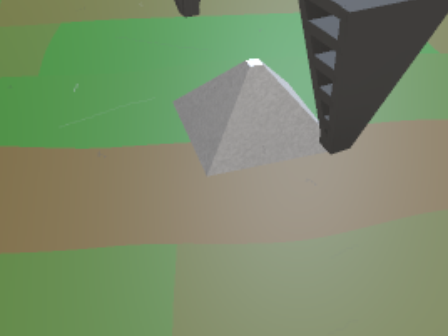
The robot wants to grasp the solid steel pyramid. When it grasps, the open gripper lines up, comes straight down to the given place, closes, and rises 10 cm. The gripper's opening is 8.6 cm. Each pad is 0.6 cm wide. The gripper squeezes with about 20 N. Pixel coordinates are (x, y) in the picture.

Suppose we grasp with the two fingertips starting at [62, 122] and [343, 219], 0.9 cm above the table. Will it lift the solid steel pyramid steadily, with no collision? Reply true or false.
false
